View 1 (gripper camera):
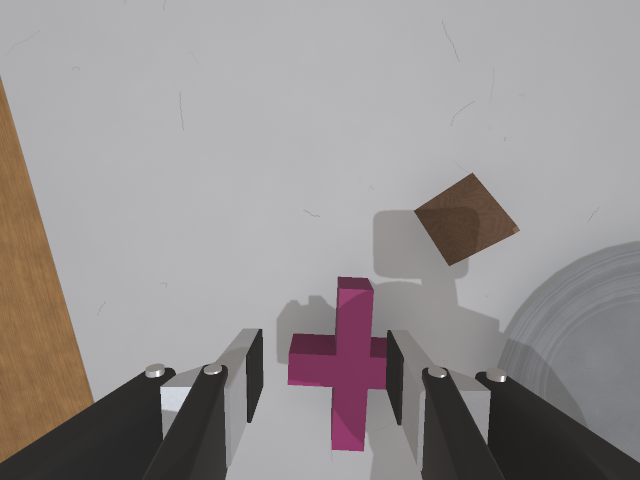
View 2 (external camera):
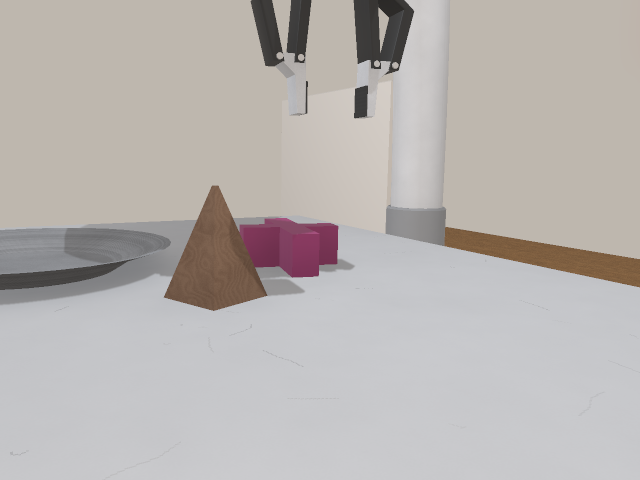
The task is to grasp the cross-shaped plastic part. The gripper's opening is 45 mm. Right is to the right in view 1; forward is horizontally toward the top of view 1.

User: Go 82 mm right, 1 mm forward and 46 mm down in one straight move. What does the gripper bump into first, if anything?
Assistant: Nothing
